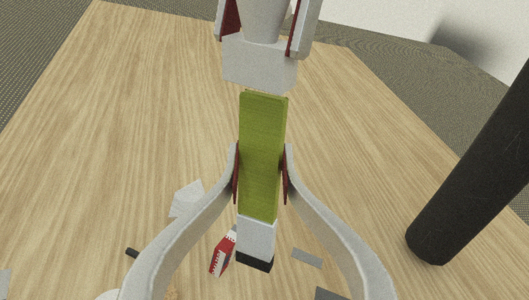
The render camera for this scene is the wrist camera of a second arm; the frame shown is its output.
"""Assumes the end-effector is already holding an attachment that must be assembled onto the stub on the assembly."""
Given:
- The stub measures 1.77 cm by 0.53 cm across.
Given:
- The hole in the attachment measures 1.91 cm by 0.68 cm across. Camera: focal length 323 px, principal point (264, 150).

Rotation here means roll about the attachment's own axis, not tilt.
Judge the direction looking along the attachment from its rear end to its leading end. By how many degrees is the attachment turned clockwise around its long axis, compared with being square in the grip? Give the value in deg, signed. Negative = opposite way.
0.0
